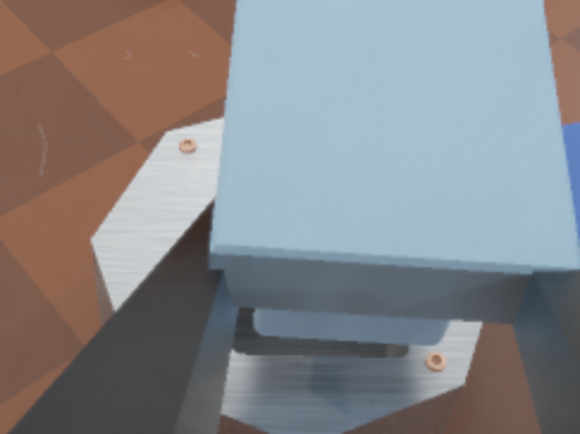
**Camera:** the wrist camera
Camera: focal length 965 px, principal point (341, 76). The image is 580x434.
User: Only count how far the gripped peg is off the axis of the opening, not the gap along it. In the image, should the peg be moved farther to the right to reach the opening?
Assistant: No
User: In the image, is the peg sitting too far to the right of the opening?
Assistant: Yes
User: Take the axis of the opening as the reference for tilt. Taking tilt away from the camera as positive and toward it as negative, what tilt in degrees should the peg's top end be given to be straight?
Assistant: +8°
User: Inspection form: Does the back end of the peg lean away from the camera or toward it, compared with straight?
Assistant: The back end leans 8° toward the camera.
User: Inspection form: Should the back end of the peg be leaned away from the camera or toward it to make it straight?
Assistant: The back end should be leaned 8° away from the camera.
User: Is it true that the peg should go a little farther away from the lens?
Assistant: Yes
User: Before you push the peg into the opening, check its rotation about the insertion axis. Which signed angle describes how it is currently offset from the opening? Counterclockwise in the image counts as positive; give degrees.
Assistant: -2°
